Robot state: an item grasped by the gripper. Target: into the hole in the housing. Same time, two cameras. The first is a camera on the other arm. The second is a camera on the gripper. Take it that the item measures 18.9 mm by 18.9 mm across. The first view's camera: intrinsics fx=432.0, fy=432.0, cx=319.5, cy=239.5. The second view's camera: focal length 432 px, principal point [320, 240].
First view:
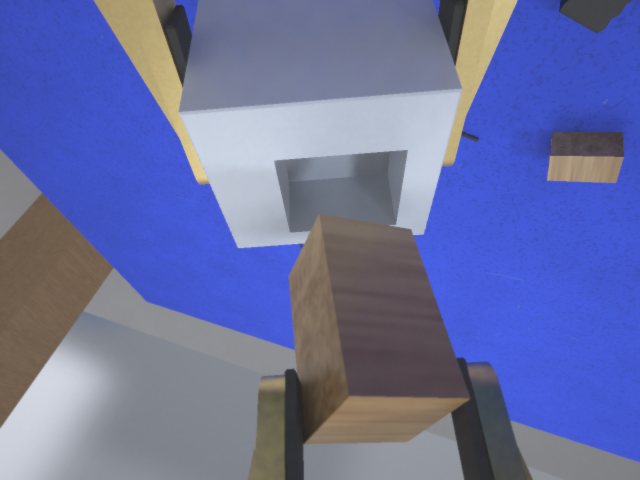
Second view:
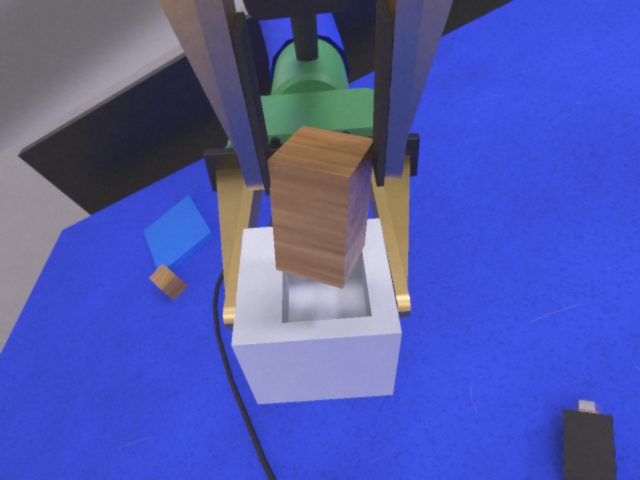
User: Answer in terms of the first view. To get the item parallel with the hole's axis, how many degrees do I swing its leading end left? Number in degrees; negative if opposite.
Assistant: -5
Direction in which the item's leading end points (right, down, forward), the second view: [-0.01, 0.77, 0.63]
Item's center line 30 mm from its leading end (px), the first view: [378, 403]
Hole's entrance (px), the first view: [341, 196]
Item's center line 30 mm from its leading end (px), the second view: [323, 160]
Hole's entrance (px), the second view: [324, 283]
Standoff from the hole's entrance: 13.5 mm
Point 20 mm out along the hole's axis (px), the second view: [320, 238]
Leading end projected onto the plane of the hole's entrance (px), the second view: [324, 286]
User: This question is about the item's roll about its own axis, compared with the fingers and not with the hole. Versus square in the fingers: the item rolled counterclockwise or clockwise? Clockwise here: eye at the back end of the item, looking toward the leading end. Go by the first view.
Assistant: Clockwise
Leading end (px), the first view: [347, 253]
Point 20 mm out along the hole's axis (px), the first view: [349, 280]
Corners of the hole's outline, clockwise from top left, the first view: [273, 160], [408, 149], [396, 224], [289, 232]
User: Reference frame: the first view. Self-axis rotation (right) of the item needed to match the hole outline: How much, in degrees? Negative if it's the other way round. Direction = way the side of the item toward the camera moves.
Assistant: -24
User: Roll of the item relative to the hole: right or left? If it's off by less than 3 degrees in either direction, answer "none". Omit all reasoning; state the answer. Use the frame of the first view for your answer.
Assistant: Right
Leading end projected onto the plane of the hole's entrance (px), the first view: [342, 199]
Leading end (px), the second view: [321, 257]
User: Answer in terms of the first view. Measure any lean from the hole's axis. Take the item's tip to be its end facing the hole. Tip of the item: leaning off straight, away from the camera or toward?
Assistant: Away
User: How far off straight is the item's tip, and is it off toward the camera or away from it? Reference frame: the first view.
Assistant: 8°, away from the camera
